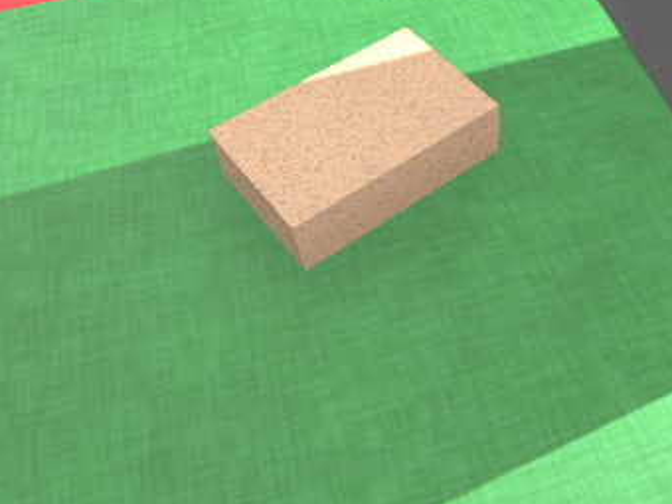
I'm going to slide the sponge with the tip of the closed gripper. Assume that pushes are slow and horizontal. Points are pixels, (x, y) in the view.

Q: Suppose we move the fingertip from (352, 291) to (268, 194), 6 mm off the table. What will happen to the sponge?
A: It slides, and turns clockwise by about 35° (seen from above).
